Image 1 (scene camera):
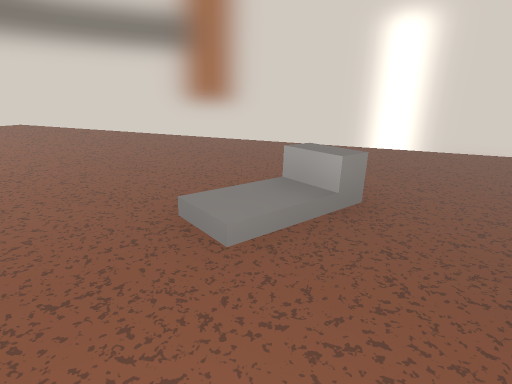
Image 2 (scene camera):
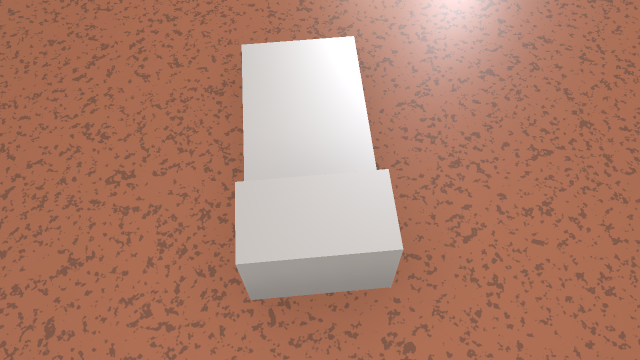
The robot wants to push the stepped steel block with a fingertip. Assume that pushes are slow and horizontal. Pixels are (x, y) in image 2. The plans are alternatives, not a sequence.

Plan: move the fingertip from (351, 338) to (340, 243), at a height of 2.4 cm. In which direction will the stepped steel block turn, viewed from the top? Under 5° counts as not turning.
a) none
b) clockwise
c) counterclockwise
a

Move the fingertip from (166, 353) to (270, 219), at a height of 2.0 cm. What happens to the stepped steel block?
It slides, and turns counterclockwise by about 15° (seen from above).

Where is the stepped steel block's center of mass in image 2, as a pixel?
(310, 175)

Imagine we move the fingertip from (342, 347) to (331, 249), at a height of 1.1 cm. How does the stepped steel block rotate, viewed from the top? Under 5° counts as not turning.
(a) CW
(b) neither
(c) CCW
b
